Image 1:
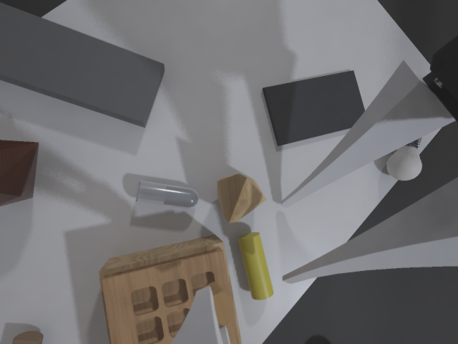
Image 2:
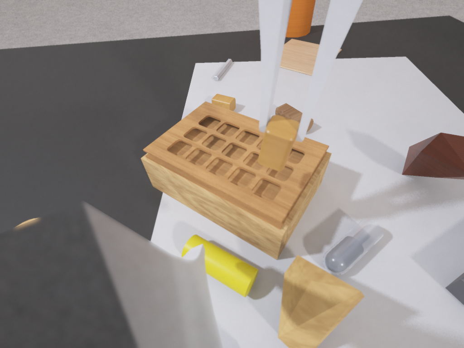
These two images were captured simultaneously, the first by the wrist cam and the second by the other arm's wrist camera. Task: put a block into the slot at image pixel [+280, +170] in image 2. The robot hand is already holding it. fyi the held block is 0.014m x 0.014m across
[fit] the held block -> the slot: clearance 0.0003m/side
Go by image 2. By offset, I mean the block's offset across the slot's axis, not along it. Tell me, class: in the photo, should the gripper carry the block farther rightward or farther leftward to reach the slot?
It should carry it farther rightward.
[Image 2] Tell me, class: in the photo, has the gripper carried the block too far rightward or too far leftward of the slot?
It has carried it too far leftward.
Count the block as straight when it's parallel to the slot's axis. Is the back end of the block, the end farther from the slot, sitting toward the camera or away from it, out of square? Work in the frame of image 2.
Toward the camera
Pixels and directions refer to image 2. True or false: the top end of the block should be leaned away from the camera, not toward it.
True
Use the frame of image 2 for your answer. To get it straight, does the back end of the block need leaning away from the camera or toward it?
Away from the camera
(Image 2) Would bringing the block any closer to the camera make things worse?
Yes
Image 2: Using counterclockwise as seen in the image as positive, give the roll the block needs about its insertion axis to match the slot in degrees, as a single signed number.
-12
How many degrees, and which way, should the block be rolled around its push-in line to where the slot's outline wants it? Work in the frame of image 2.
12° clockwise.
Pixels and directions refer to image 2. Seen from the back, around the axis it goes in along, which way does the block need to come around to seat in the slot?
Clockwise
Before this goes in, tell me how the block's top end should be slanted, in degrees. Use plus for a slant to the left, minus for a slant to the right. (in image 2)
+8°
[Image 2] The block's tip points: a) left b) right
a
